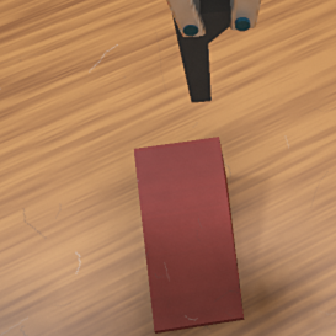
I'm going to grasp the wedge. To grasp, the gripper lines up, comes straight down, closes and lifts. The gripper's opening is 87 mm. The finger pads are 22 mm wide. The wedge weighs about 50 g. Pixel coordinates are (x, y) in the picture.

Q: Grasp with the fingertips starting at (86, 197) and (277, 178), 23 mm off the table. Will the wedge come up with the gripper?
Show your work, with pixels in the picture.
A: Way in: clear.
The fingers overlap it by 11 mm from their tips.
Width at the pads: 39 mm
Once gripped, the pads press on it head-on.
Weight: about 50 g
Center of mass: (188, 218), 10 mm horizontally from the middle of where it's gripped
The pads can hold that.
Answer: Yes
